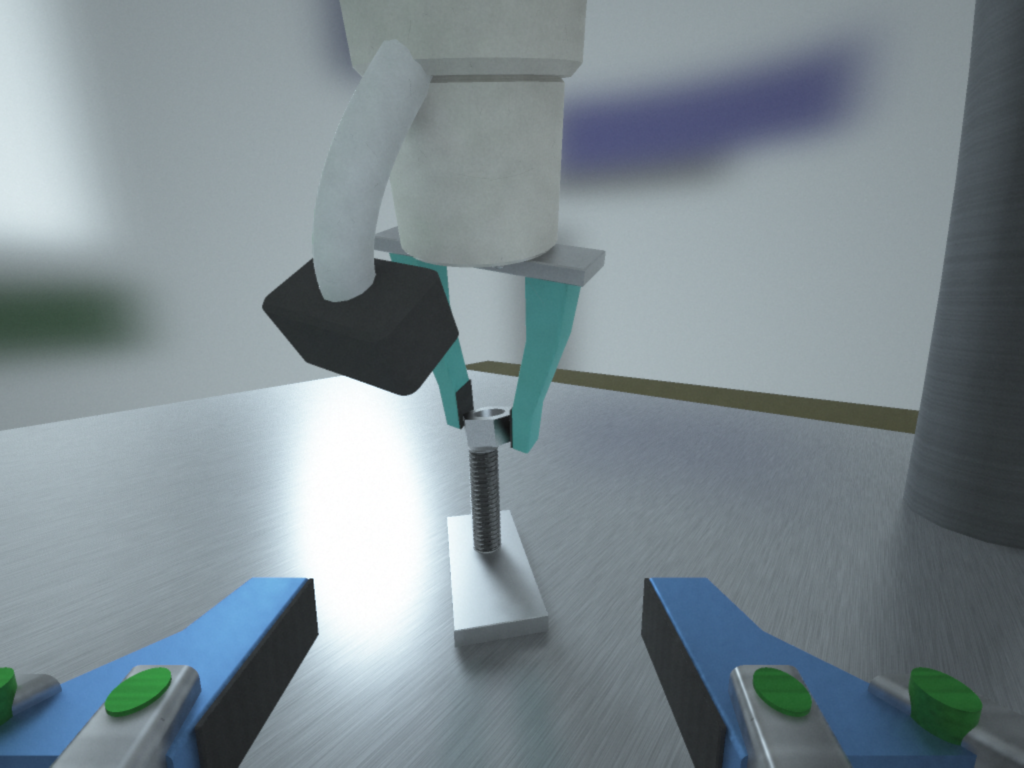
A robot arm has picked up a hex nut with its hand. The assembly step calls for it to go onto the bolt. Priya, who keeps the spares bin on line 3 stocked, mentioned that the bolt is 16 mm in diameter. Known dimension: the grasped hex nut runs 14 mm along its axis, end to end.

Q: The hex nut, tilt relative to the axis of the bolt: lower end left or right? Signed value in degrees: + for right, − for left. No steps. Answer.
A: 4
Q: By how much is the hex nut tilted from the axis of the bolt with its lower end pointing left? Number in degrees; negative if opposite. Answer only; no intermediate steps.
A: -4
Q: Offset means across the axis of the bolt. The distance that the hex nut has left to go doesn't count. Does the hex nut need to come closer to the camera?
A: No.
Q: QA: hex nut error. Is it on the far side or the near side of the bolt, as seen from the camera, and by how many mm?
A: Near side, 2.5 mm
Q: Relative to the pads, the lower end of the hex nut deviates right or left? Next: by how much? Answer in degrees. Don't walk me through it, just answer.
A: 16° right
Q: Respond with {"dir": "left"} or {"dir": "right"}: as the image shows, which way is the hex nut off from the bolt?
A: {"dir": "right"}
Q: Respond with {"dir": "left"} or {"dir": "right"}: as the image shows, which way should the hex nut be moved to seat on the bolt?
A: {"dir": "left"}
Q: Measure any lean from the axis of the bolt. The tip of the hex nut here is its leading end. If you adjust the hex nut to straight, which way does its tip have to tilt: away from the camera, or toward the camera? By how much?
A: Away from the camera, 2 degrees
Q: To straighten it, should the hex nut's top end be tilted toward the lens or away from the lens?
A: Toward the lens, 2 degrees.
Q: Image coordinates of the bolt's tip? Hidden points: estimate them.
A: [482, 445]
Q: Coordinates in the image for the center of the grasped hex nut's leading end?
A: [491, 438]
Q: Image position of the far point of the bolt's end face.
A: [482, 441]
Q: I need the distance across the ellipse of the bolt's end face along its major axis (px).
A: 28
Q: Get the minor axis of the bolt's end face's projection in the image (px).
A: 10
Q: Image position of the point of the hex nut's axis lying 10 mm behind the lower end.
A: [489, 419]
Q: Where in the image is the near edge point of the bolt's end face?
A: [482, 451]
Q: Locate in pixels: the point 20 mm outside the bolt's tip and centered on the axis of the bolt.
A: [481, 408]
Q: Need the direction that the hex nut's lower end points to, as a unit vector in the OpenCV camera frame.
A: [0.10, 0.98, 0.17]
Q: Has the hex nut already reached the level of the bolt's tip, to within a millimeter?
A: No
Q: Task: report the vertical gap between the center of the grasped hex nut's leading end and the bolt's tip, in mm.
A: 4.6
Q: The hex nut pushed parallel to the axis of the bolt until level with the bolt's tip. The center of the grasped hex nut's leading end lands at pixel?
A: [492, 447]
